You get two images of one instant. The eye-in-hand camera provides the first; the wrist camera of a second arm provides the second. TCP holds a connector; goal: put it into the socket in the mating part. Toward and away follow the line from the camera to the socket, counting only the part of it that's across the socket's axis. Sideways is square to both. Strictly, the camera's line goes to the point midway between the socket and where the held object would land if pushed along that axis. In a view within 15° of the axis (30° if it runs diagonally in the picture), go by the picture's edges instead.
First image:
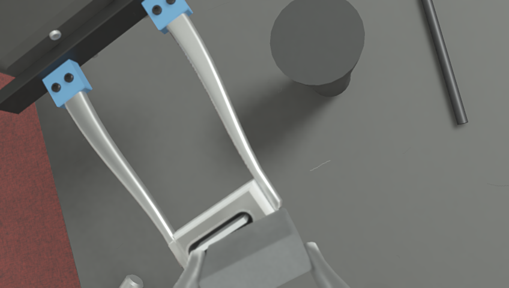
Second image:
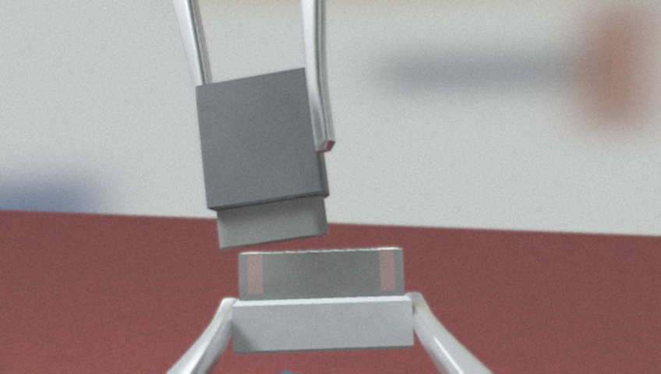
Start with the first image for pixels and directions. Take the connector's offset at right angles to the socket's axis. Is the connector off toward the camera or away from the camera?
toward the camera
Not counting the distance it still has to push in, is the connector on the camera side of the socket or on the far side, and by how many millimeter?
On the camera side, 9 mm.
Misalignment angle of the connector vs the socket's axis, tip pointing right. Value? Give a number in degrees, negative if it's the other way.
-6.7
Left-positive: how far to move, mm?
10 mm
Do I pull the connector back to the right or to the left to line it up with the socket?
left
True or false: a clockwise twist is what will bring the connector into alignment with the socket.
False
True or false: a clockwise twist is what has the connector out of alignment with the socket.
True
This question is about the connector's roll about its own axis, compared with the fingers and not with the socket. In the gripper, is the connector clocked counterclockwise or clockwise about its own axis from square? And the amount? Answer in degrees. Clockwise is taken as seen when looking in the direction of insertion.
23.6° counterclockwise
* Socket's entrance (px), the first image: (220, 236)
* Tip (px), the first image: (252, 232)
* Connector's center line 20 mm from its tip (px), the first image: (253, 248)
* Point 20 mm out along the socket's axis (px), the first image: (210, 252)
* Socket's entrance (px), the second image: (320, 250)
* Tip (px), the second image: (274, 242)
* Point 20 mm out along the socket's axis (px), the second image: (318, 174)
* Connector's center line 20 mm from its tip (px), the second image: (265, 169)
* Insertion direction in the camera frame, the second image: [0.03, 1.00, -0.08]
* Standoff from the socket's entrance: 3 mm
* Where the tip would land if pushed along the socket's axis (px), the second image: (274, 251)
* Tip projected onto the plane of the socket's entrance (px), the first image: (253, 230)
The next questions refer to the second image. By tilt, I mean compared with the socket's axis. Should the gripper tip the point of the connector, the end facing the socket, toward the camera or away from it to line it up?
Away from it
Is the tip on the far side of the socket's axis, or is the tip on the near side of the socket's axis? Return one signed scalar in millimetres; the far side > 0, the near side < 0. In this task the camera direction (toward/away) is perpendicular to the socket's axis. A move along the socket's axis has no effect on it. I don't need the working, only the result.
6
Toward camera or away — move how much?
6 mm toward the camera.
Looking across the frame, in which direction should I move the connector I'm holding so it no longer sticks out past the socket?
To the right.
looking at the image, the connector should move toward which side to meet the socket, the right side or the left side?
the right side
